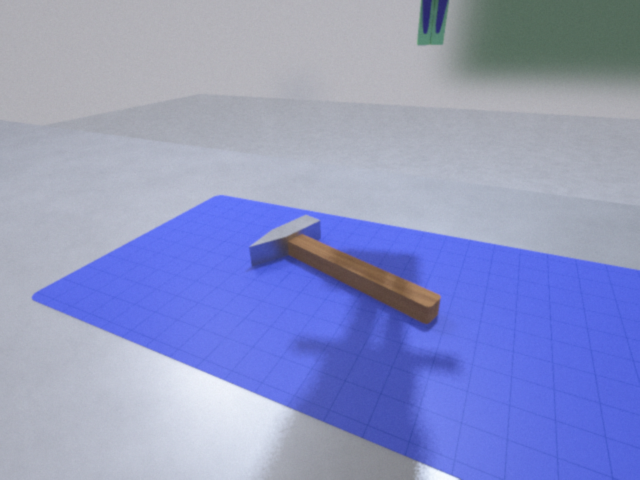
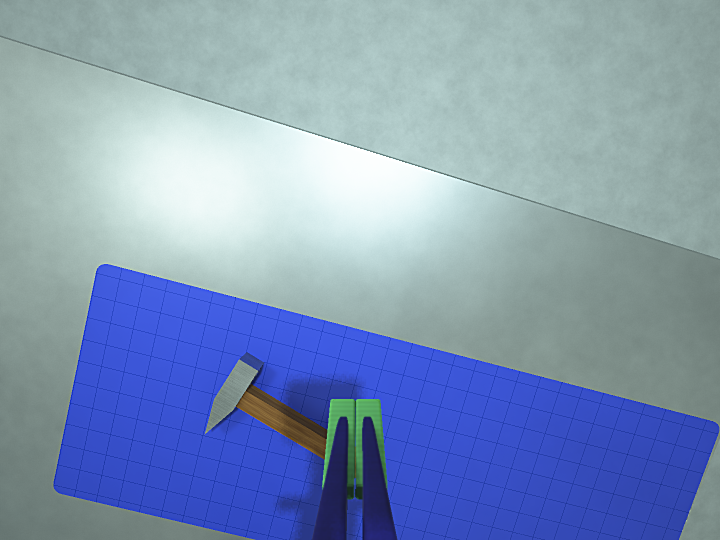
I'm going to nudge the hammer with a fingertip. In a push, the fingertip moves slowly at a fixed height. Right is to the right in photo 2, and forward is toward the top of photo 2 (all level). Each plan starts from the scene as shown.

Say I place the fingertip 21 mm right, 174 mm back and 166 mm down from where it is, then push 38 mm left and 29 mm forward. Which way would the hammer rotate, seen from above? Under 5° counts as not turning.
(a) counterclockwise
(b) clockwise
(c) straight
c

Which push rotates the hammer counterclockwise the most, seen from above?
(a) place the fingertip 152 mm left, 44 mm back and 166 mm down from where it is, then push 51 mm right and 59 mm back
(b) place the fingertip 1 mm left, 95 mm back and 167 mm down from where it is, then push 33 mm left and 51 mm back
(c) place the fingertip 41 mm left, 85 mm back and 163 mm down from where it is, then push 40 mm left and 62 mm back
(a)

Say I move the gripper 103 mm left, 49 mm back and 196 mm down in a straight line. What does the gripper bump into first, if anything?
The hammer

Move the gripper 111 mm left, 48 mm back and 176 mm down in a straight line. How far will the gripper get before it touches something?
About 184 mm

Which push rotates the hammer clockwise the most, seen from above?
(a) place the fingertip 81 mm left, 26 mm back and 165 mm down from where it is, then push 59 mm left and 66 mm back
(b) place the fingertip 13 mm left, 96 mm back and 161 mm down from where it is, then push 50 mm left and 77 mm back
(b)
